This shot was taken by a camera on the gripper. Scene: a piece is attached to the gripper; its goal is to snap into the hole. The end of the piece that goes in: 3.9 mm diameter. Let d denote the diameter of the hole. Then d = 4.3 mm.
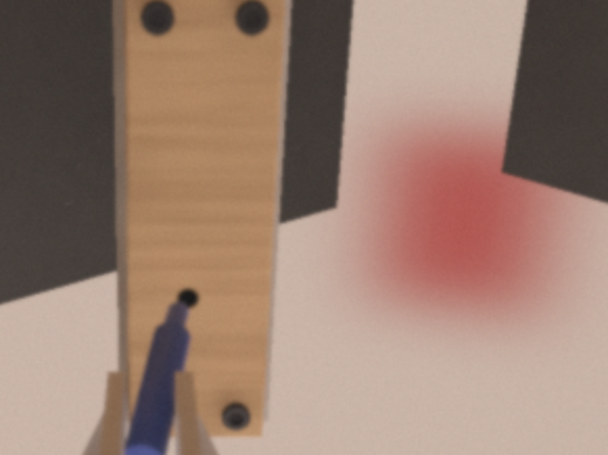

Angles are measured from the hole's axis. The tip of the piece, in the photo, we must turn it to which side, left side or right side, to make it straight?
left

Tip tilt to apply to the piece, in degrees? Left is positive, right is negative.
+10°

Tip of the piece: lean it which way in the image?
Left

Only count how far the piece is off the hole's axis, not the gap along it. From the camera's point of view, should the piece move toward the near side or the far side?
Toward the far side.

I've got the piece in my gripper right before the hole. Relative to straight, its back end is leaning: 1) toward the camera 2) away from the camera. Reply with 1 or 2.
2

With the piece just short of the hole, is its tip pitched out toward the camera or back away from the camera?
Out toward the camera

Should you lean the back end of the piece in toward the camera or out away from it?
toward

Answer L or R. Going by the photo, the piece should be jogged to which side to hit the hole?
R

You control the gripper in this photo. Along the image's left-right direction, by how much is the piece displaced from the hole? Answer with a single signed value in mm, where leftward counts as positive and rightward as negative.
+2 mm

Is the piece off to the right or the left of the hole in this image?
The left
